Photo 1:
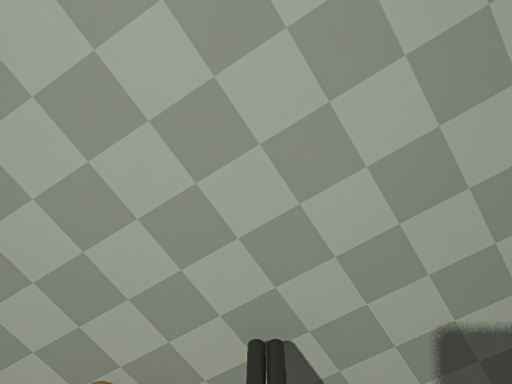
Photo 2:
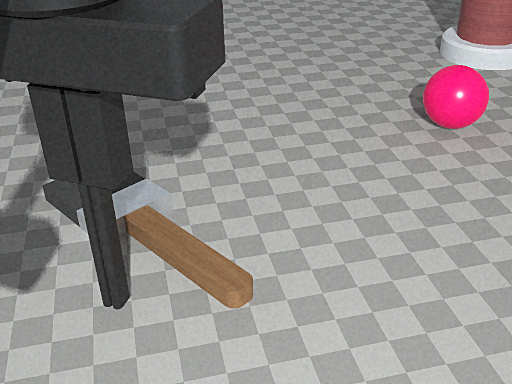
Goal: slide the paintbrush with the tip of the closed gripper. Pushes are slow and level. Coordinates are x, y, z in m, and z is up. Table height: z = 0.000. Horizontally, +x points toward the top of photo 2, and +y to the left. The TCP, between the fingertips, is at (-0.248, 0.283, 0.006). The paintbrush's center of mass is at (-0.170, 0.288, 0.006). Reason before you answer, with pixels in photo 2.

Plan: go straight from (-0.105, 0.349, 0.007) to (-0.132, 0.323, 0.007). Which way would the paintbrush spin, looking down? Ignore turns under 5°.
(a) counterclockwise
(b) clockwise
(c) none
Center of mass: (133, 215)
Path: (63, 164) to (90, 184)
Looking along the push, its line passes 0.001 m left of the center of mass.
That leaves almost no lever to turn it.
Answer: c
